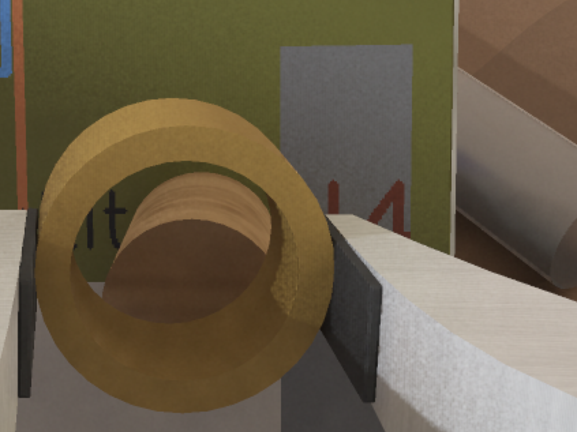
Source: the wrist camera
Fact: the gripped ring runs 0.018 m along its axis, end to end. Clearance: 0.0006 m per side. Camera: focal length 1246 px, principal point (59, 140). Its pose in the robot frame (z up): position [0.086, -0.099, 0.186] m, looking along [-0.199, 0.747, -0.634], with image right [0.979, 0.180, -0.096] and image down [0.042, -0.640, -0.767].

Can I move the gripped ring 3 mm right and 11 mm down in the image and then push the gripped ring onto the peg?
No. Tilt the gripped ring's tail end 8° left and 4° up in the image, pivoting on its leading end. Then make that move, and slide it straight on.

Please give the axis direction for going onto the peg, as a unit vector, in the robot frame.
[-0.06, 0.84, -0.54]

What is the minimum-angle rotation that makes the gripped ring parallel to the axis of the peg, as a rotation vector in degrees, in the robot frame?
[-4, -4, -7]

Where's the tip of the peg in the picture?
(192, 309)

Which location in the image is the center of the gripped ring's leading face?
(170, 227)

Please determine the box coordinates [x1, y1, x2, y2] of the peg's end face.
[102, 219, 285, 397]

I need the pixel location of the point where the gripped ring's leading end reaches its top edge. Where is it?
(172, 97)

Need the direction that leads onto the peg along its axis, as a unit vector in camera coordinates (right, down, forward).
[0.14, -0.13, 0.98]

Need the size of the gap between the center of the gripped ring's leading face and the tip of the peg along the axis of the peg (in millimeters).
5 mm

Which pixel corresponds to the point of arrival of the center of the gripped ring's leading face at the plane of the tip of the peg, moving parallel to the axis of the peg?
(172, 219)
